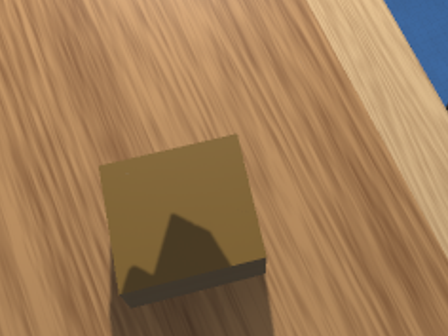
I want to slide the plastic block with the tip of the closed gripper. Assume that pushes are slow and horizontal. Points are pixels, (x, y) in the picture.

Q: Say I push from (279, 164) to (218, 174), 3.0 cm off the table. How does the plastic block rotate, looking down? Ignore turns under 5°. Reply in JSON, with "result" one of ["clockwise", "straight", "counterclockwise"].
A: {"result": "counterclockwise"}
